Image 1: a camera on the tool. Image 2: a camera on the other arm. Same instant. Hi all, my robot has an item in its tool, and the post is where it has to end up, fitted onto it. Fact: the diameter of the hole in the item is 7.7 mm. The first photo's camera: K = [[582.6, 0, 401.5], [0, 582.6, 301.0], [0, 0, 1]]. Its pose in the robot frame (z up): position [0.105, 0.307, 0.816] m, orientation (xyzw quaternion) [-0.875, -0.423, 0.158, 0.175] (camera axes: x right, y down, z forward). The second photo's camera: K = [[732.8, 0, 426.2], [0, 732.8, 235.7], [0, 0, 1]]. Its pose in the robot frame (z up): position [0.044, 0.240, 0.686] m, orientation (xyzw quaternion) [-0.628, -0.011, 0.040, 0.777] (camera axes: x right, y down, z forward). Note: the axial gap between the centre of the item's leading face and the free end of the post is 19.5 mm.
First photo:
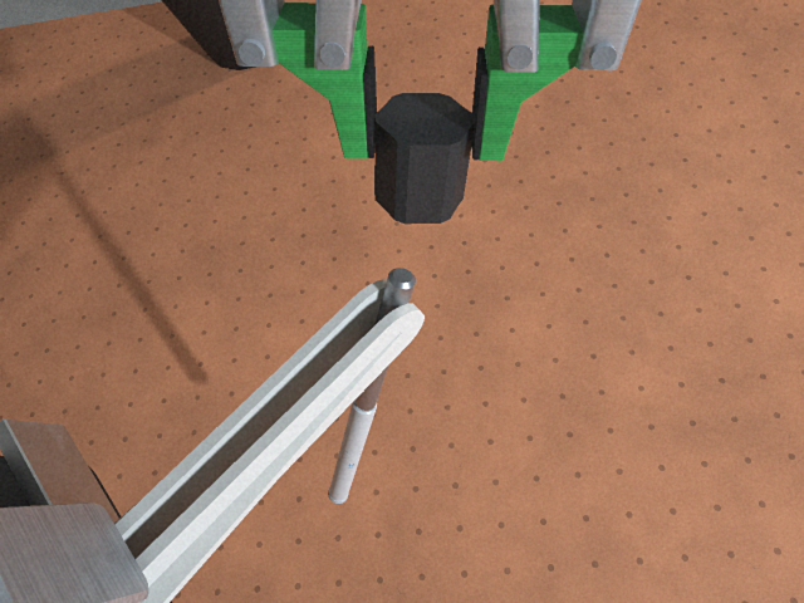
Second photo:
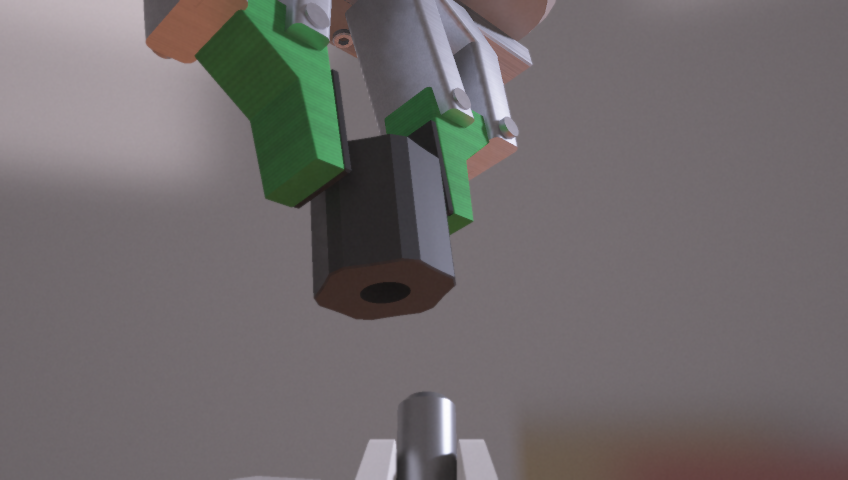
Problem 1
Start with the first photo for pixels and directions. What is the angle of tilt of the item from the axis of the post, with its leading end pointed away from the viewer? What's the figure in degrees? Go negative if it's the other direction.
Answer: 1.9

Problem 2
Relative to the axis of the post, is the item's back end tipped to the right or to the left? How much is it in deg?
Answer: 8.8 degrees left

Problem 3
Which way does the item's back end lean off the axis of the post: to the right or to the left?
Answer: left

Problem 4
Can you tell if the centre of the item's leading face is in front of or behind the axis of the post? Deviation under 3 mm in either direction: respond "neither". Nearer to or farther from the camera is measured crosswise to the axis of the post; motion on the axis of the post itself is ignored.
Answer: behind

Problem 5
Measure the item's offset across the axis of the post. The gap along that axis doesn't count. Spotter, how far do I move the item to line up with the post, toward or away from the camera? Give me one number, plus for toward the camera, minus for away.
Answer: +8.3 mm
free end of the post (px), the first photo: [402, 275]
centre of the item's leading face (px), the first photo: [418, 196]
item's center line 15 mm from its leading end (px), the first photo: [423, 144]
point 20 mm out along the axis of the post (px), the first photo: [419, 218]
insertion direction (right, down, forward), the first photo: [-0.20, 0.63, 0.75]
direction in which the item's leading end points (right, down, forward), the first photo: [-0.04, 0.64, 0.76]
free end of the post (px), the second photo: [426, 399]
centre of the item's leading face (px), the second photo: [385, 292]
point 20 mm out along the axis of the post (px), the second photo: [426, 269]
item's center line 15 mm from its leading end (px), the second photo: [378, 208]
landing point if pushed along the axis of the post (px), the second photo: [380, 416]
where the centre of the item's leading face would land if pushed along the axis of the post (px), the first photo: [403, 252]

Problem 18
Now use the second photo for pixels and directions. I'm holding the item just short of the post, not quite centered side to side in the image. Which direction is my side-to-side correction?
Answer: Rightward.

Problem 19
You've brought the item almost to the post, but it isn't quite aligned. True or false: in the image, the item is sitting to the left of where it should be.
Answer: True

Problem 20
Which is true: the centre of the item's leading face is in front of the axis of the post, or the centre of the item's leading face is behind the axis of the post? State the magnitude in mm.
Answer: 5.9 mm behind
